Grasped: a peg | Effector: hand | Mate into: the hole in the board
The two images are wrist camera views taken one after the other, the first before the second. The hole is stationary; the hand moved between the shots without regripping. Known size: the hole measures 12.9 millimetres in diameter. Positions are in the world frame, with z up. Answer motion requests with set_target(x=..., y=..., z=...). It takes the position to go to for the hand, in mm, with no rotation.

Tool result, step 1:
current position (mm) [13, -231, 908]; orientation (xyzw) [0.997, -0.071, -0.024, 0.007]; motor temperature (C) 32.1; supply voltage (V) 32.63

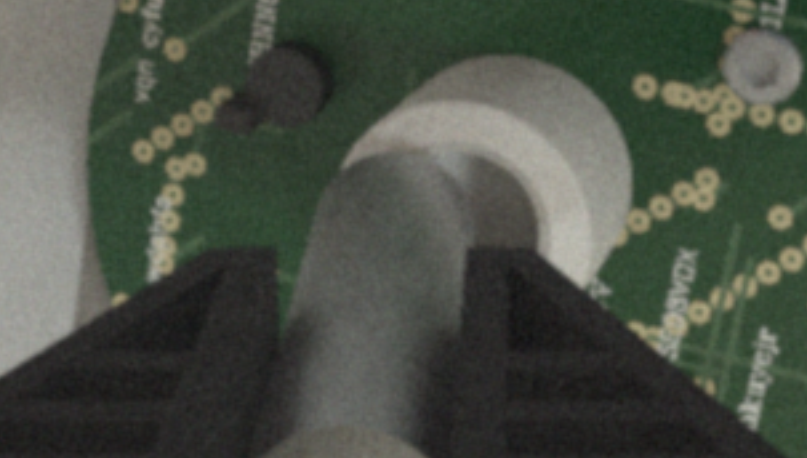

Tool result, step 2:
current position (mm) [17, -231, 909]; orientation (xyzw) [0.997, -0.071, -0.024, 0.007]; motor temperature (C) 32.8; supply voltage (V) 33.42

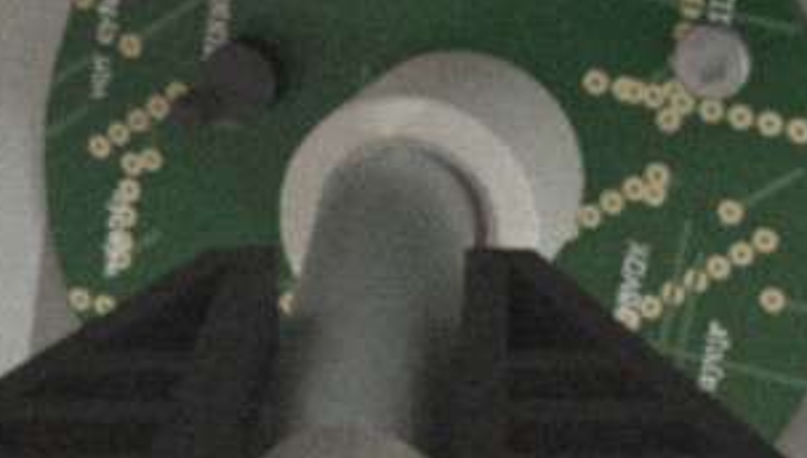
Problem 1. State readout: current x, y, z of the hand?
[17, -231, 909]
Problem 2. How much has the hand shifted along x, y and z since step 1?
[4, 0, 1]
